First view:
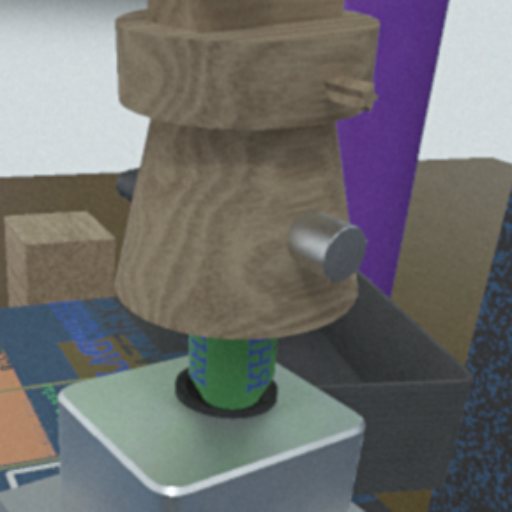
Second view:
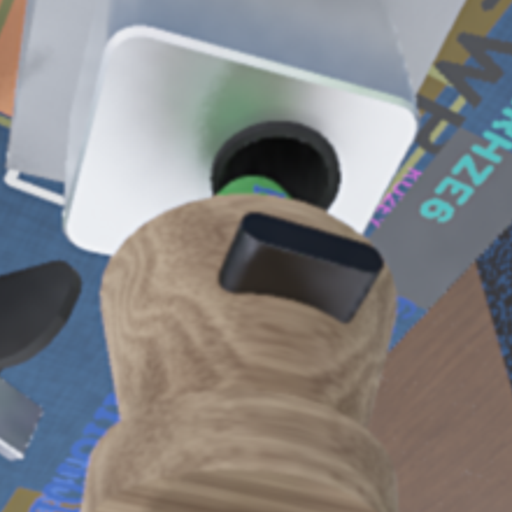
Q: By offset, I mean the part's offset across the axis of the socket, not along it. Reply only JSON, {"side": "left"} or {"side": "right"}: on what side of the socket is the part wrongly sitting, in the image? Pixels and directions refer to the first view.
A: {"side": "right"}
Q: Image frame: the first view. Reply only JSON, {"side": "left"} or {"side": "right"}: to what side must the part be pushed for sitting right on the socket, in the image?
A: {"side": "left"}
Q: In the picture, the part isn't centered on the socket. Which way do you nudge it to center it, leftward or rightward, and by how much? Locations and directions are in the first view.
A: Leftward, 1.0 mm
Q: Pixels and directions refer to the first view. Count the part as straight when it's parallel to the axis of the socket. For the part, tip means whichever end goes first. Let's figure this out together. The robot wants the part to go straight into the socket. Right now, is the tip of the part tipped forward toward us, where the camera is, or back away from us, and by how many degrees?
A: Back away from us, 4 degrees.
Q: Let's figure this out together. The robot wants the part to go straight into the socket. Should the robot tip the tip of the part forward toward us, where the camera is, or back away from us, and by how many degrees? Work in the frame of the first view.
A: Forward toward us, 4 degrees.
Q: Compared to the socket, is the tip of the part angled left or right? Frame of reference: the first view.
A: Right.
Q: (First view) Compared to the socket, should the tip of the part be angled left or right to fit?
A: Left.
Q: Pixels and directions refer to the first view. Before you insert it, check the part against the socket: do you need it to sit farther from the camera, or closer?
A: Farther
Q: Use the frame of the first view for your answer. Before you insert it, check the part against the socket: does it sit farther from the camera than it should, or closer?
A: Closer
